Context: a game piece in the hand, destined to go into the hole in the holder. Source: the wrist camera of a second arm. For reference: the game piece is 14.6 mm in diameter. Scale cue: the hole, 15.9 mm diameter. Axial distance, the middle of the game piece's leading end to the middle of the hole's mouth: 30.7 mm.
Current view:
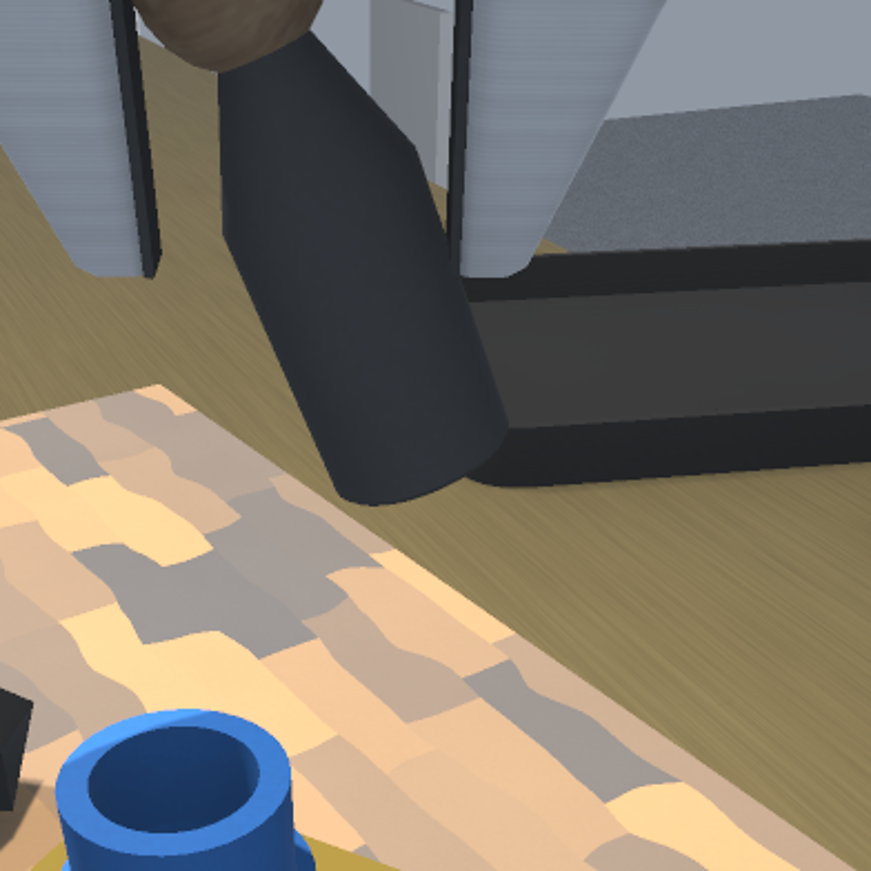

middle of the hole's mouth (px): (174, 777)
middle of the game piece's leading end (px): (422, 459)
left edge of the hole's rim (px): (87, 781)
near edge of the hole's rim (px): (170, 833)
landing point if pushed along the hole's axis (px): (414, 763)
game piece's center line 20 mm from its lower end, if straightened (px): (430, 186)

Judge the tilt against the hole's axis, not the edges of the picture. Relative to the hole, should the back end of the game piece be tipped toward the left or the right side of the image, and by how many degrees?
Toward the right side, 21 degrees

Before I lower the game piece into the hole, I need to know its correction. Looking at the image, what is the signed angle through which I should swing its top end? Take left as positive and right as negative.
-21°

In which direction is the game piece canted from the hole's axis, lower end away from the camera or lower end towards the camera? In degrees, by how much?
3° towards

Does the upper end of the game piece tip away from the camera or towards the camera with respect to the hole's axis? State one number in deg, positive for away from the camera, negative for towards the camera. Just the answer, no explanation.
3

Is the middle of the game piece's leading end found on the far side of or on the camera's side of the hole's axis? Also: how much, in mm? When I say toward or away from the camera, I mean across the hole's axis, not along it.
0.2 mm to the far side
